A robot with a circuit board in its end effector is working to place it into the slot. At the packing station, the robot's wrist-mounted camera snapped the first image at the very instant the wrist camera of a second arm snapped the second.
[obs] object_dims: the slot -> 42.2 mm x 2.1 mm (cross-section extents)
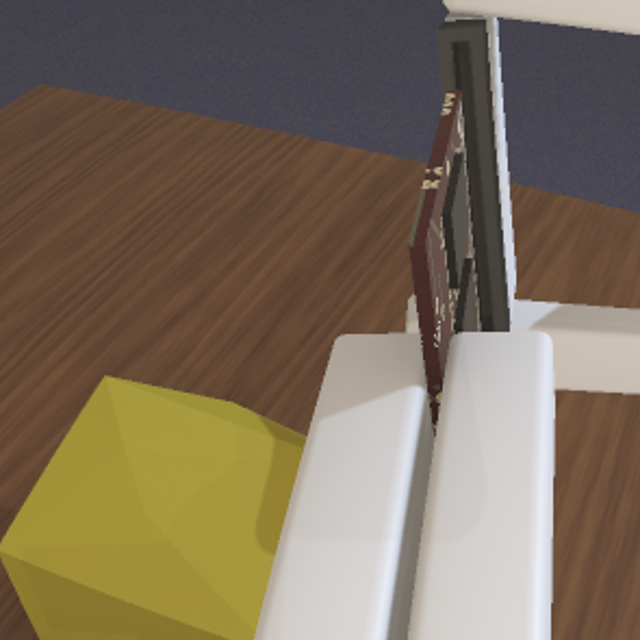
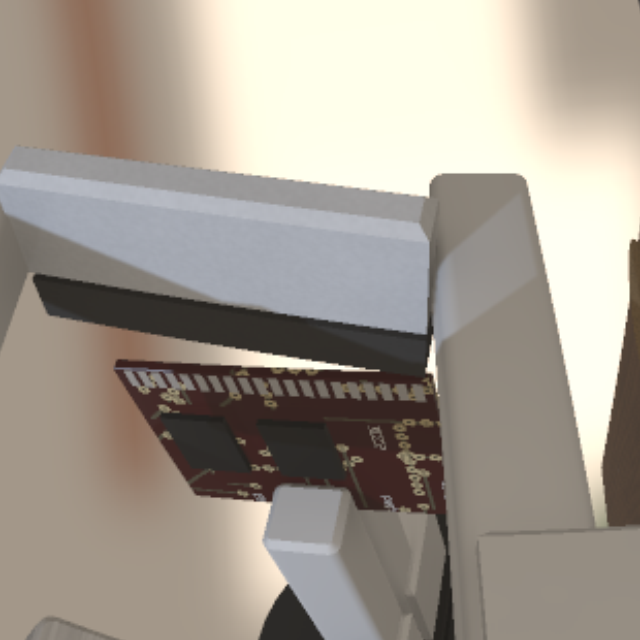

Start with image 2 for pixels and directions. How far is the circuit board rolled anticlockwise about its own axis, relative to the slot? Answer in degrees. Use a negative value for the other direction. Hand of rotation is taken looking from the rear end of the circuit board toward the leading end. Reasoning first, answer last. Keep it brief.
Across its leading end, its midline runs from (115, 363) to (429, 377)
Matched to the slot, that would run from (117, 359) to (429, 381)
So it's rolled about 2° clockwise
Answer: -2
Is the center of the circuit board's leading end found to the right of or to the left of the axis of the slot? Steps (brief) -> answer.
Leading end at (263, 371), slot at (233, 326)
Gap along the axis ≈ 8.9 mm
Pushed straight in, it lands at (255, 328)
Its miss has a component of 21.9 px to the right
Scale that way ≈ 8.6 px/mm
Offset = 21.9 / 8.6 = 2.5 mm
Answer: Right
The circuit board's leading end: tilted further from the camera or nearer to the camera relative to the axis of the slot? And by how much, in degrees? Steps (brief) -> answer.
Leading end at (263, 371)
20 mm back along its center line: (302, 453)
If it were straight, that would be at (279, 450)
The difference has a component of 8.6 px nearer to the camera
At about 6.23 px/mm, that's 8.6 / 6.23 = 1.4 mm
Its rear end leans asin(1.4 / 20) = 4° that way, so its leading end points further from the camera
Answer: Further, 4°
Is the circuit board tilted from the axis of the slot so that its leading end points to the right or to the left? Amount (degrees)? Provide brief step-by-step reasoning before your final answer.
Leading end at (263, 371)
20 mm back along its center line: (302, 453)
If it were straight, that would be at (279, 450)
The difference has a component of 21.3 px to the right
At about 7.21 px/mm, that's 21.3 / 7.21 = 3.0 mm
Its rear end leans asin(3.0 / 20) = 9° that way, so its leading end points to the left
Answer: Left, 9°
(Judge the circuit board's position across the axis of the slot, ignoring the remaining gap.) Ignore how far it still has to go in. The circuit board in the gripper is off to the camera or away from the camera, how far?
To the camera, 0.9 mm.
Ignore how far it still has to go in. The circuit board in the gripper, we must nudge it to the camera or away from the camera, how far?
Away from the camera, 0.9 mm.
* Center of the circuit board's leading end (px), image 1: (466, 239)
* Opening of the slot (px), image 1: (473, 195)
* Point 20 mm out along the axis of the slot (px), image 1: (456, 253)
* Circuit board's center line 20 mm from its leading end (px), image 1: (452, 331)
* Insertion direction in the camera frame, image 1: [0.00, -0.47, 0.89]
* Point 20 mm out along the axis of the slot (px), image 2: (252, 415)
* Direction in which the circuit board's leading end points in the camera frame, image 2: [-0.19, -0.71, -0.68]
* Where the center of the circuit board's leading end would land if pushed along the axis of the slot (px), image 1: (473, 214)
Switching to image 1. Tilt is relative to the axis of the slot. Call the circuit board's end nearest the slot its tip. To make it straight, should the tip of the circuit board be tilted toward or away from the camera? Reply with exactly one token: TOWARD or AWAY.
AWAY
